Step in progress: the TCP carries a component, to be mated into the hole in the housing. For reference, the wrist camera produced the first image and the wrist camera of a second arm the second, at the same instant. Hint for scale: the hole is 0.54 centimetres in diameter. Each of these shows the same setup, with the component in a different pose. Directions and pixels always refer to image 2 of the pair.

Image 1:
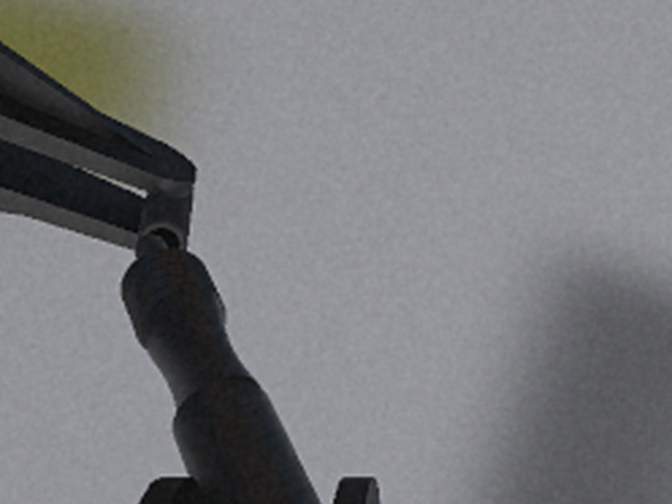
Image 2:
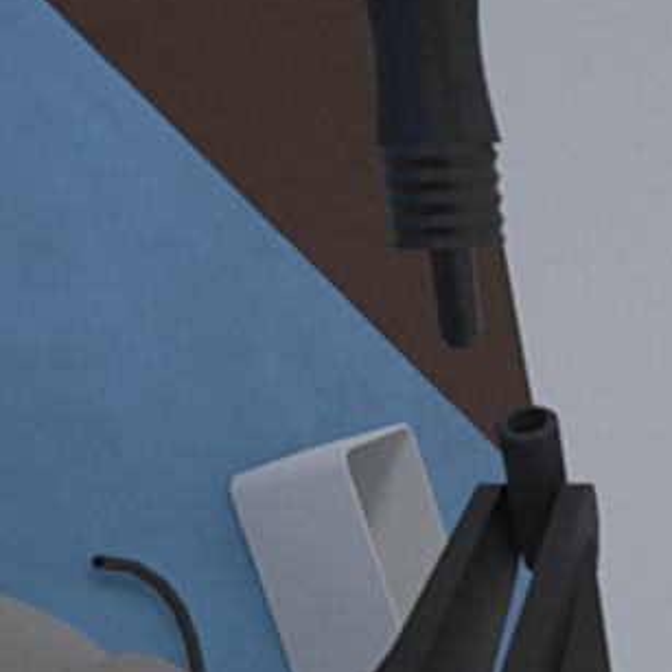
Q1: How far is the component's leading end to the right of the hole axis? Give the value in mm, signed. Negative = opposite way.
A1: -6

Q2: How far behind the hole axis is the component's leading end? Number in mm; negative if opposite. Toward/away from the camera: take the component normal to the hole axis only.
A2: -1

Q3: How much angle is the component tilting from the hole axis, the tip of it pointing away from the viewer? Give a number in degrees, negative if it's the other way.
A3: -17

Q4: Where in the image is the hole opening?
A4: (527,420)

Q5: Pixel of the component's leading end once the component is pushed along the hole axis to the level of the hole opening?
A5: (481,436)

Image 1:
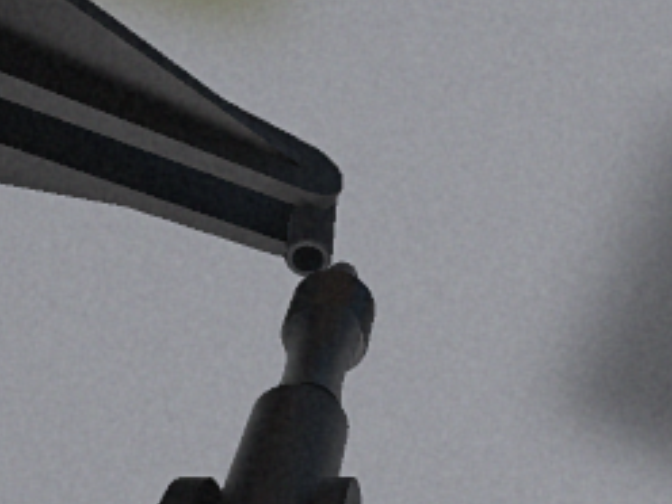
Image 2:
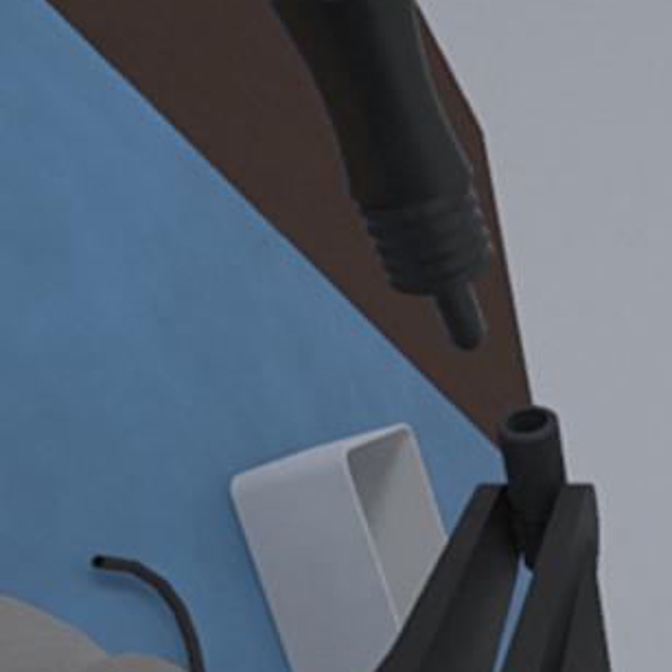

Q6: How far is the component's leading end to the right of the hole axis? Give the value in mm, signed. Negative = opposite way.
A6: -5

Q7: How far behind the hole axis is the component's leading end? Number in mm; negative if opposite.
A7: 6

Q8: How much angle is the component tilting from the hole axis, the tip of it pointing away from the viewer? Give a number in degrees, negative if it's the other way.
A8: 6

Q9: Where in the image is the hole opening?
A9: (527,420)

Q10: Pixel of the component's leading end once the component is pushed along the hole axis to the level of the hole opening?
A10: (483,403)

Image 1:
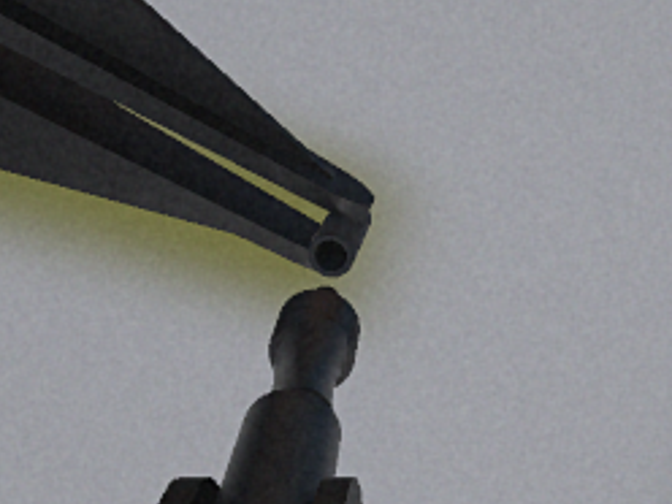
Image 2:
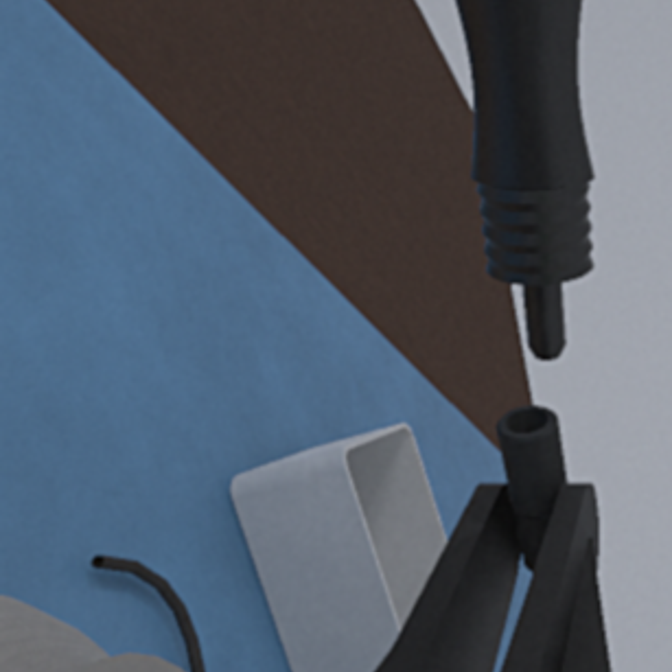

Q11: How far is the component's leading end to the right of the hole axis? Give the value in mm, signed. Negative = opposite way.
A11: 4

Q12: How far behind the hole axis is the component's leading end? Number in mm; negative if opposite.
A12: 1

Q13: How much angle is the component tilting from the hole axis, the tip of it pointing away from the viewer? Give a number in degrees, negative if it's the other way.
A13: -4

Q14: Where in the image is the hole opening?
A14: (527,420)

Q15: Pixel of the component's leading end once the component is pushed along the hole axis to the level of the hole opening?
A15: (556,409)
